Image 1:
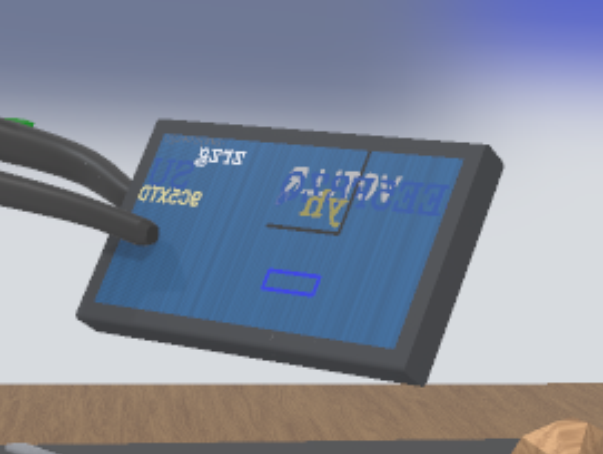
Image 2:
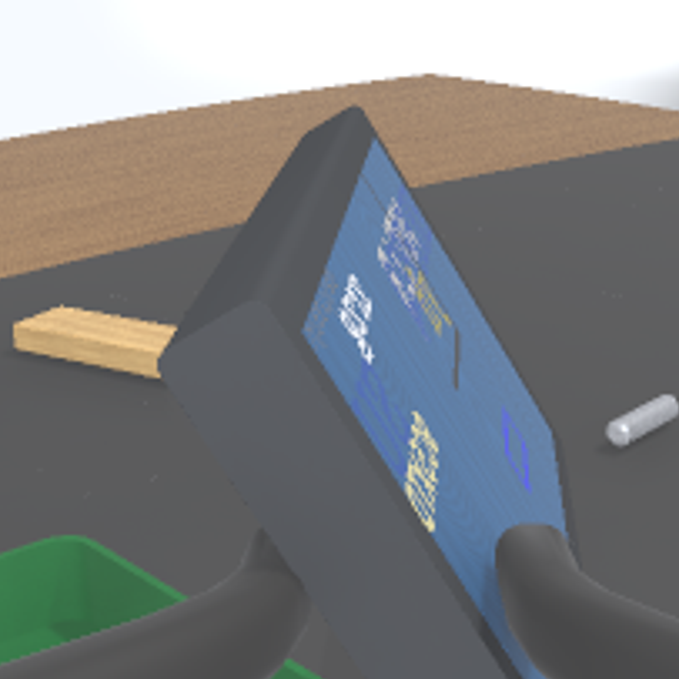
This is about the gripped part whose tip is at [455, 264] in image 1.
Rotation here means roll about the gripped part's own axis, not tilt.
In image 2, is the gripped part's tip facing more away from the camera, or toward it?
away
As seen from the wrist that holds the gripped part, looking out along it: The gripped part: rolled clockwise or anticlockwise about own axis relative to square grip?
anticlockwise
